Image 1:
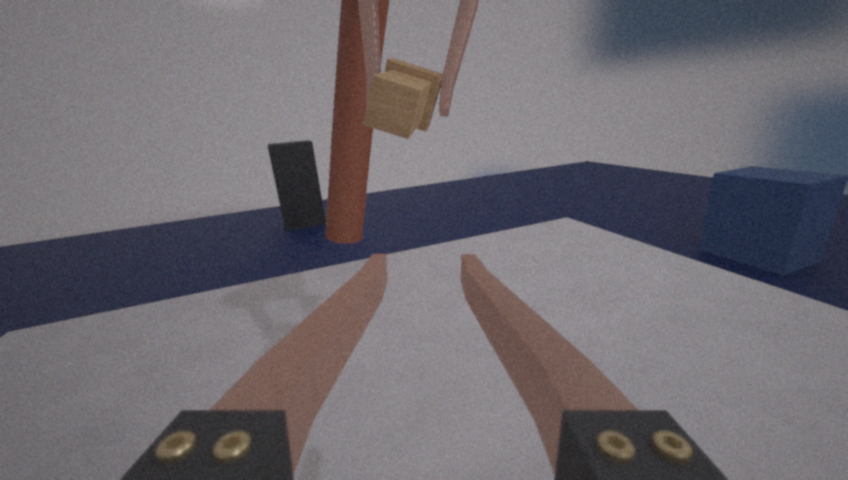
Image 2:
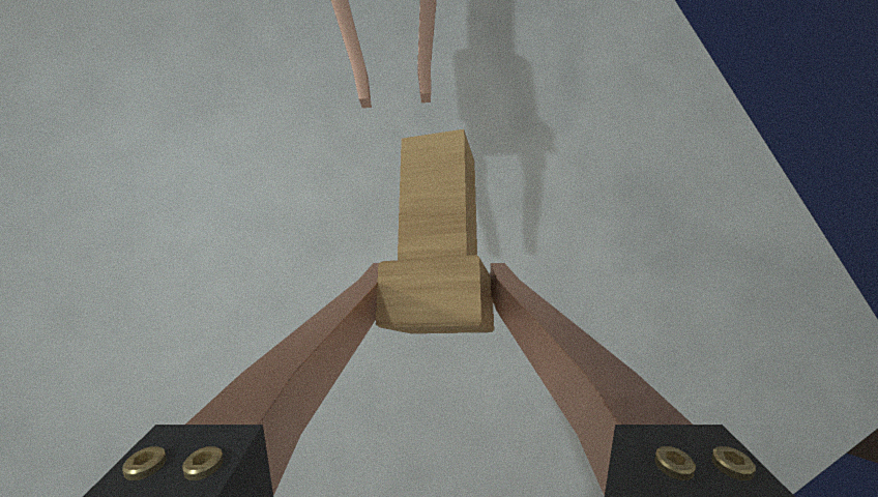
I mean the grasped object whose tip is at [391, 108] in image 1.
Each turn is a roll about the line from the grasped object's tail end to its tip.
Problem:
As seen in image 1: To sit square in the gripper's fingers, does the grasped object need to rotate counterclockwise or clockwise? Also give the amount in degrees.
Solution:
Counterclockwise, 14 deg

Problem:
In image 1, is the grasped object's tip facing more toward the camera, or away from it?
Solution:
Toward

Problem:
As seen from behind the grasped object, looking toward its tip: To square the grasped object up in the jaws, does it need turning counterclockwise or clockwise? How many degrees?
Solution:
Clockwise, 14 deg
